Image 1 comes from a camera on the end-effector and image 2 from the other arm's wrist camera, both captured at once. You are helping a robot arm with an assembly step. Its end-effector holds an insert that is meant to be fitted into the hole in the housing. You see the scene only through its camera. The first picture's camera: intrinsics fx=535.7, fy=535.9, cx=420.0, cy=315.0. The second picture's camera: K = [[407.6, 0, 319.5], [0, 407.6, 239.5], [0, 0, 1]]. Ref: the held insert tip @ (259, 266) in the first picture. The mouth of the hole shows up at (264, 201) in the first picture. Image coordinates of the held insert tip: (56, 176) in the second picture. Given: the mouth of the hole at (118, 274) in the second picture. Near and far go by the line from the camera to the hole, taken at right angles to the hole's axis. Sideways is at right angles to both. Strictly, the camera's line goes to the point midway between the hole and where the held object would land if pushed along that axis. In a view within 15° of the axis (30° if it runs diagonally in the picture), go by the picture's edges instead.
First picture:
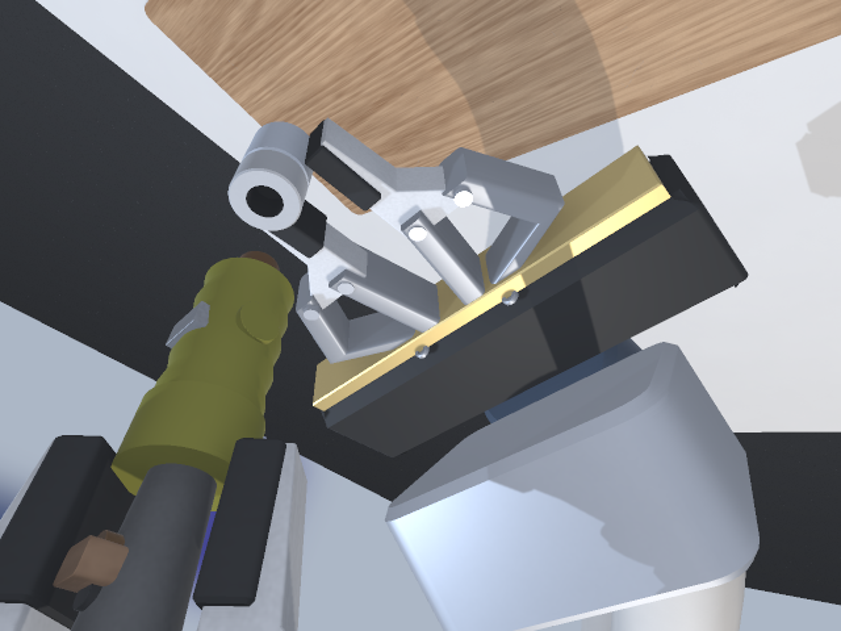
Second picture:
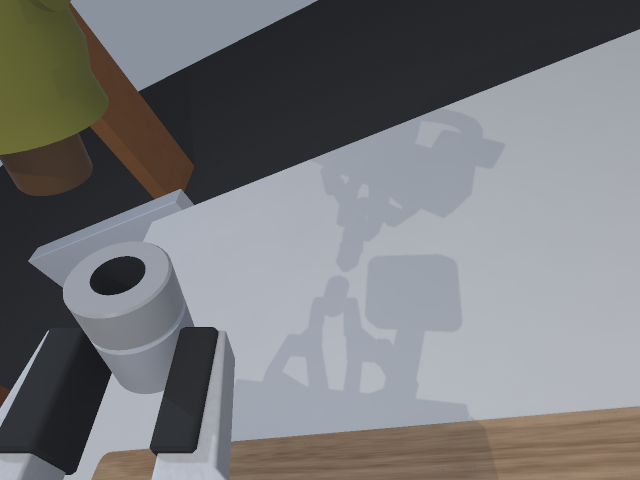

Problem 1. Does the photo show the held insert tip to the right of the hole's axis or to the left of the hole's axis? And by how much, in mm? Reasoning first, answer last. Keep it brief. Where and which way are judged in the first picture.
Tip at (259, 266), hole at (264, 201)
Gap along the axis ≈ 20.2 mm
Pushed straight in, it lands at (279, 208)
Its miss has a component of 16.3 px right
Scale that way ≈ 4.81 px/mm
Offset = 16.3 / 4.81 = 3.4 mm
=> right, 3.4 mm
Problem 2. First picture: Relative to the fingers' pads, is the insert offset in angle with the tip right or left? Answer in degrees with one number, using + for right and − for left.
0
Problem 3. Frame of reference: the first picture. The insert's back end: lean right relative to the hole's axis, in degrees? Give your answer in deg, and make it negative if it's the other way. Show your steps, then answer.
Tip at (259, 266)
50 mm back along its center line: (169, 515)
If it were straight, that would be at (169, 515)
The difference has a component of 0.0 px right
At about 8.38 px/mm, that's 0.0 / 8.38 = 0.0 mm
Its back end leans asin(0.0 / 50) = 0° that way
=> 0
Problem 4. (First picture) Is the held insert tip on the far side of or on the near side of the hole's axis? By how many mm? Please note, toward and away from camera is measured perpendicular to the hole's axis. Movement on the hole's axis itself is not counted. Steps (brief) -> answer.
The first picture: tip at (259, 266), hole at (264, 201)
The second picture: tip at (56, 176), hole at (118, 274)
Let g be the gap along the axis, d the offset away from the first picture's camera, and s the offset to the right in the first picture
s ≈ 3.4 mm
In the first picture it looks 11.8 mm out along the axis: 0.58 g + 0.81 d - 0.02 s = 11.8
In the second picture it looks -1.1 mm across the axis (right is positive): -0.96 d - 0.29 s = -1.1
Solving: g = 20.3 mm, d = 0.1 mm
=> far side, 0.1 mm
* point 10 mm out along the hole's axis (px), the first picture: (254, 228)
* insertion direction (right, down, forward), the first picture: [0.01, -0.70, 0.72]
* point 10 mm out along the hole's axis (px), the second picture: (93, 225)
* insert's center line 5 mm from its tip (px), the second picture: (36, 136)
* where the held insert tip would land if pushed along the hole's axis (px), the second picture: (116, 291)
